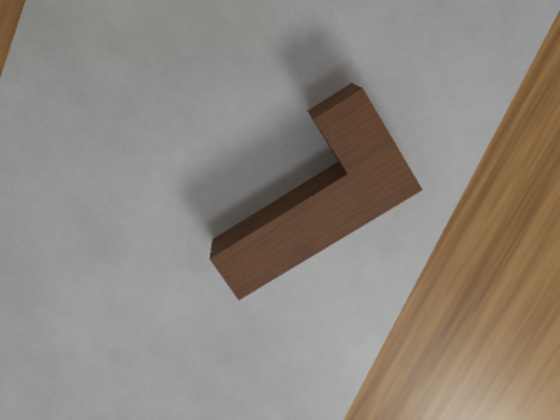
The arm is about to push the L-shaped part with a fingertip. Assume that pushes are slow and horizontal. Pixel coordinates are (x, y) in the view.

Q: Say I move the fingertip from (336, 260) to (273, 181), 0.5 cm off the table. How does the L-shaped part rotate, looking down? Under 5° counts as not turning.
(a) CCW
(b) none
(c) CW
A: c

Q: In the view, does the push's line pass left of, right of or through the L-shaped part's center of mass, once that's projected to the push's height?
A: Left of it

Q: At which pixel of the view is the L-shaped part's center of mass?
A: (320, 196)

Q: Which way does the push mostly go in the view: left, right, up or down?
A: up
